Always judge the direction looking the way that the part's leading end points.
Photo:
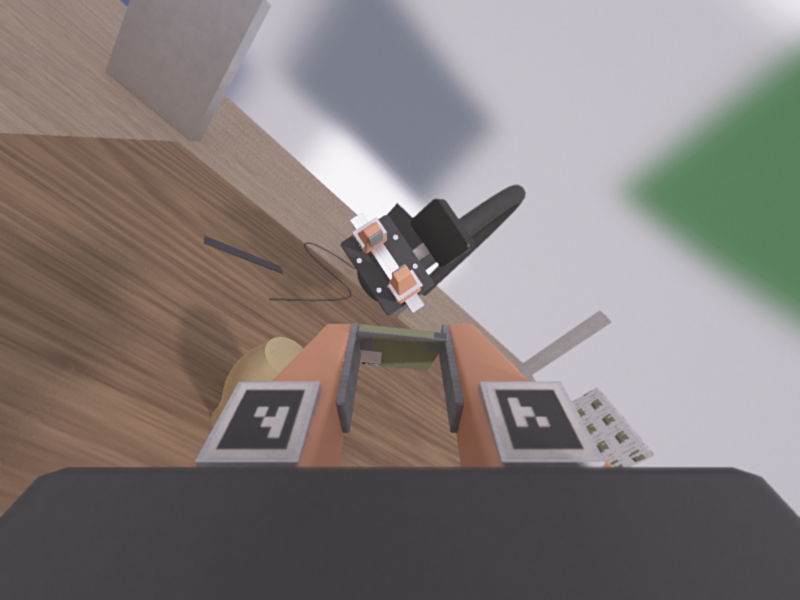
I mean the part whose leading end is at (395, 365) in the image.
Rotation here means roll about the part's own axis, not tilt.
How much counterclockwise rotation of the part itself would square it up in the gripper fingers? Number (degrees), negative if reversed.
4
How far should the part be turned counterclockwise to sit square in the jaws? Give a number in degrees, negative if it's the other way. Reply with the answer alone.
4
